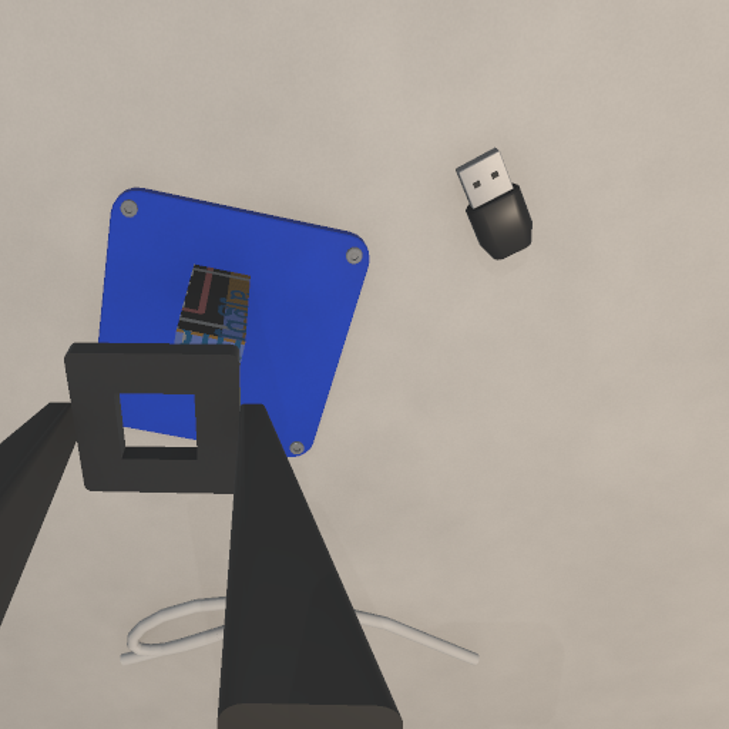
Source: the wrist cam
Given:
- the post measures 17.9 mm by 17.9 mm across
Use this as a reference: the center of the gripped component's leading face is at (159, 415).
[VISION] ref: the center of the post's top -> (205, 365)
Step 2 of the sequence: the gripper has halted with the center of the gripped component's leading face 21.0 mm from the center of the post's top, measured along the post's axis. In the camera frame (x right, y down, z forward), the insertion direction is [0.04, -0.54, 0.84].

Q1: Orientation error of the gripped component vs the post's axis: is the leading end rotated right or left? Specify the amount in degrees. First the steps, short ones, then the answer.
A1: Leading end at (159, 415)
10 mm back along its center line: (153, 438)
If it were straight, that would be at (153, 438)
The difference has a component of 0.0 px left
At about 4.43 px/mm, that's 0.0 / 4.43 = 0.0 mm
Its back end leans asin(0.0 / 10) = 0° that way
Answer: 0°

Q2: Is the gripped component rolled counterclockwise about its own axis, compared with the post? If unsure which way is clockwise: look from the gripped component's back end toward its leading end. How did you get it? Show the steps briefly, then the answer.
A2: Across its leading end, its midline runs from (79, 414) to (240, 416)
Matched to the post, that would run from (79, 400) to (239, 430)
So it's rolled about 12° counterclockwise
Answer: yes

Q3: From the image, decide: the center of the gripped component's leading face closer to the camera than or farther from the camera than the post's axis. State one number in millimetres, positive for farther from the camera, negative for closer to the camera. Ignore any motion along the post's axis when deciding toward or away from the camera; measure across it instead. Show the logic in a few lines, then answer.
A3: Leading end at (159, 415), post at (205, 365)
Gap along the axis ≈ 21.0 mm
Pushed straight on, it lands at (170, 372)
Its miss has a component of 14.6 px farther from the camera
Scale that way ≈ 3.31 px/mm
Offset = 14.6 / 3.31 = 4.4 mm
Answer: 4.4

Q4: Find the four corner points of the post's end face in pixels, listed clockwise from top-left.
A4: (176, 328), (245, 341), (232, 400), (166, 387)

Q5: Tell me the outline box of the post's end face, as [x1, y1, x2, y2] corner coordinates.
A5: [166, 328, 245, 400]

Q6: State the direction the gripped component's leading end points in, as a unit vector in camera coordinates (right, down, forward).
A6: [0.04, -0.54, 0.84]

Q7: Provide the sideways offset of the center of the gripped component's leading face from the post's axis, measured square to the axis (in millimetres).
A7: 9.5 mm
